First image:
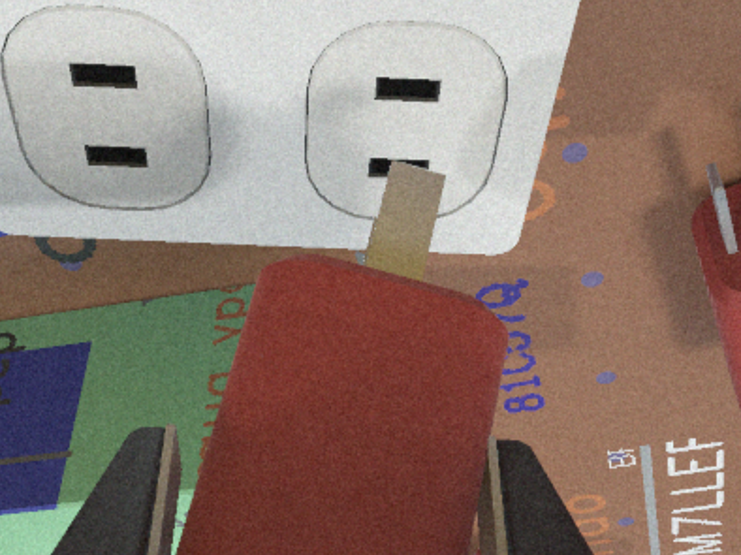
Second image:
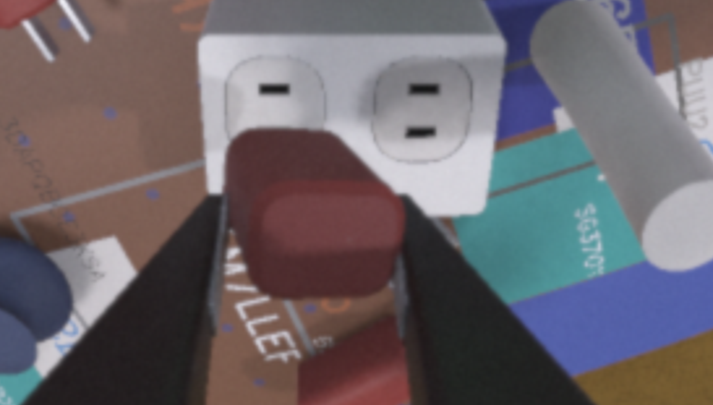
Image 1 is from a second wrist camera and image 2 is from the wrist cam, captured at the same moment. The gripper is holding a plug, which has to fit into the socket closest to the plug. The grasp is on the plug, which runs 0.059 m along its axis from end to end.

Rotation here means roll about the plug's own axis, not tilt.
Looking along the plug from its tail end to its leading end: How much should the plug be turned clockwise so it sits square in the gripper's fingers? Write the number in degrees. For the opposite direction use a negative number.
-5

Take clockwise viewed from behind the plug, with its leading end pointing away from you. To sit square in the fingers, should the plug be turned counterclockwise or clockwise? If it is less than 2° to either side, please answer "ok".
counterclockwise
